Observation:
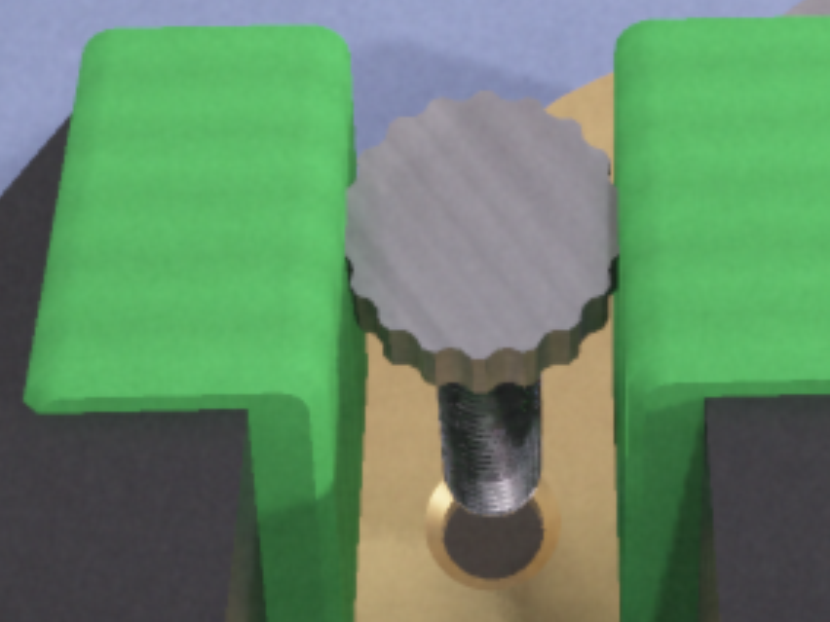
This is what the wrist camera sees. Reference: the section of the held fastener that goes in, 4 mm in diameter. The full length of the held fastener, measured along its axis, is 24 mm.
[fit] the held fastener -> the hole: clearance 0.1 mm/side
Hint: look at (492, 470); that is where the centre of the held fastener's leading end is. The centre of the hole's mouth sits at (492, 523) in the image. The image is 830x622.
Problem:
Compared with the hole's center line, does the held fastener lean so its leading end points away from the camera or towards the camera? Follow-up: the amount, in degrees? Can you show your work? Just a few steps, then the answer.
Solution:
If it were straight, the held fastener would be seen about 20° from end-on
It's seen about 20° from end-on
Its back end leans 20 - 20 = 0°
Answer: 0°

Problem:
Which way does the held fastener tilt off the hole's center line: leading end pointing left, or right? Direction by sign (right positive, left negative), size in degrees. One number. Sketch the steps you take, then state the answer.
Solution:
Leading end at (492, 470)
20 mm back along its center line: (484, 267)
If it were straight, that would be at (482, 264)
The difference has a component of 1.9 px right
At about 29.32 px/mm, that's 1.9 / 29.32 = 0.1 mm
Its back end leans asin(0.1 / 20) = 0° that way
Answer: 0

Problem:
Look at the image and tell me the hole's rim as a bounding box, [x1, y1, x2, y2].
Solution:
[441, 473, 544, 574]

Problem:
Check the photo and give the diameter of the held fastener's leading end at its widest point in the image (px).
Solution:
98

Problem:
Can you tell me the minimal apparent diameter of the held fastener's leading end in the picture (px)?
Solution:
93

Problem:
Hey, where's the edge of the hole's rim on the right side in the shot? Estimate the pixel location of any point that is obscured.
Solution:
(544, 519)

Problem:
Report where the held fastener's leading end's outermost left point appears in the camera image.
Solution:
(443, 474)

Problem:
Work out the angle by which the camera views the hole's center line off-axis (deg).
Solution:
19

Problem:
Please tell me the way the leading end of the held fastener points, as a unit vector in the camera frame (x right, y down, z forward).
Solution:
[-0.06, 0.56, 0.83]

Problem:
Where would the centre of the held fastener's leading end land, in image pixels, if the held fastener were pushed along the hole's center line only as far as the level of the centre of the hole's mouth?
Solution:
(495, 523)

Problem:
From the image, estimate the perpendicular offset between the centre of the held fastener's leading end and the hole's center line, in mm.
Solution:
0.1

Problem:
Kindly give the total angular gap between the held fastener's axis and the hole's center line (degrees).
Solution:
0
